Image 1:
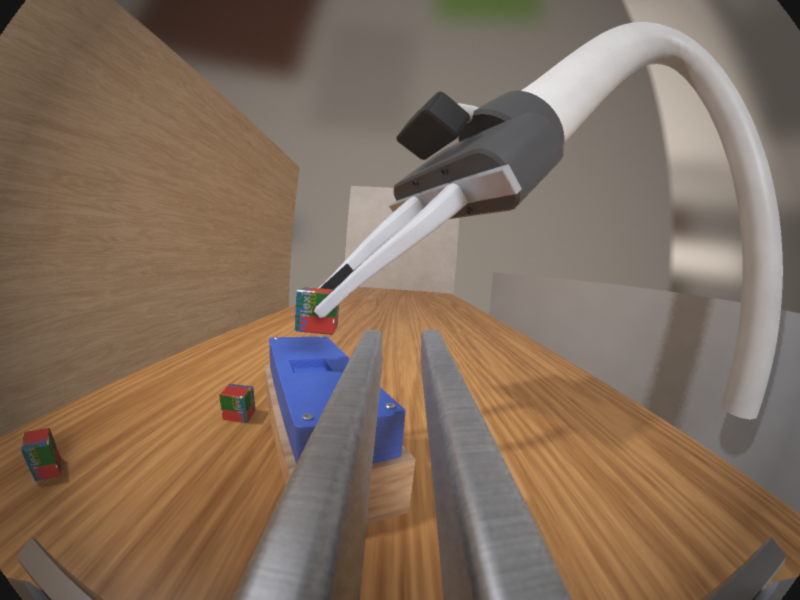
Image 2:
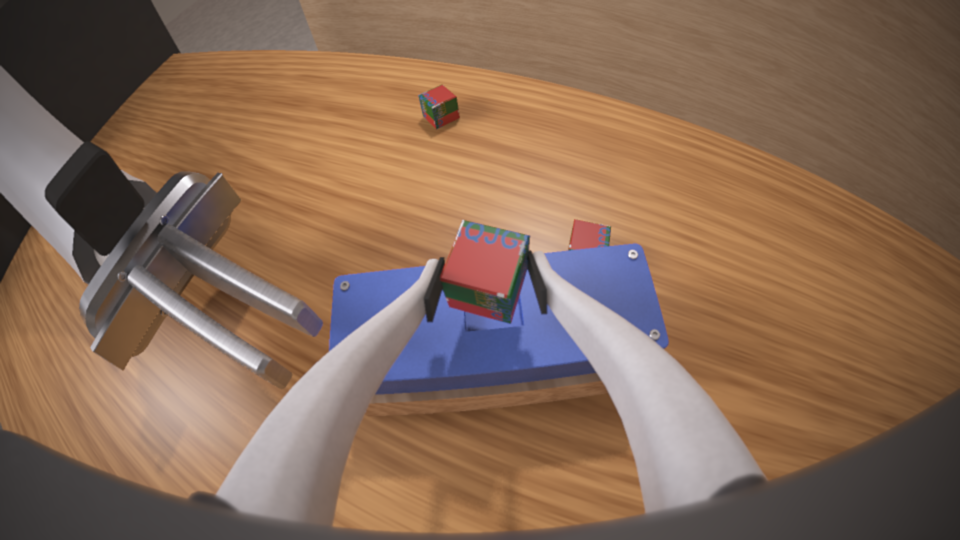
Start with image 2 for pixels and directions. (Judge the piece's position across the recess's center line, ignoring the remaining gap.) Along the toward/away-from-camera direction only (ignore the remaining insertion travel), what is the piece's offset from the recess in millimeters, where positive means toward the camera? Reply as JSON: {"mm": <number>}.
{"mm": 4.0}
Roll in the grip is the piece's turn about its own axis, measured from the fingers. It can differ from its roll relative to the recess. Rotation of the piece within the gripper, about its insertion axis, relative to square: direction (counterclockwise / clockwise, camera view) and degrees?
clockwise, 20°
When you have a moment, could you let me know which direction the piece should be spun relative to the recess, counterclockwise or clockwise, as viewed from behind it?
Counterclockwise
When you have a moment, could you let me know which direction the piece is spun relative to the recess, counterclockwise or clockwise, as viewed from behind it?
Clockwise
